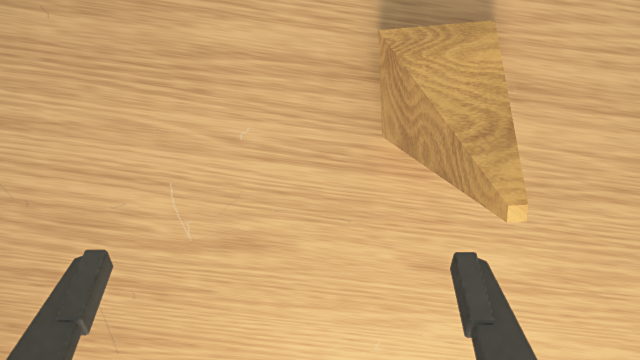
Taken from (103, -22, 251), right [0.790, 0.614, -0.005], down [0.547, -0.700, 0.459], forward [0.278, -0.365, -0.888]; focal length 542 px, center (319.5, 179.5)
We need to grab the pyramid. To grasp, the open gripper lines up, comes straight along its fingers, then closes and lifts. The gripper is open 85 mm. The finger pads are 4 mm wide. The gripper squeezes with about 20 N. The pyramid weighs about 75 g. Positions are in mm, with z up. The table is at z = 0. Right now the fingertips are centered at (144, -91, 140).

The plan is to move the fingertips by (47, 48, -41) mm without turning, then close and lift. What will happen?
It's held firmly, and lifts cleanly.

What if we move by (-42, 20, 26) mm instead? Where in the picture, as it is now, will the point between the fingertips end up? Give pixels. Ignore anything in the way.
(144, 147)

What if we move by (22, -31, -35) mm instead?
(286, 290)

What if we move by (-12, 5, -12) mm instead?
(257, 195)

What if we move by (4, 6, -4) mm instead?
(309, 241)

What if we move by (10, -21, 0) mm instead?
(266, 327)

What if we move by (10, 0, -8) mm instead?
(312, 259)

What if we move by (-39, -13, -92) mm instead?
(197, 91)

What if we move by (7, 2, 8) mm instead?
(306, 288)
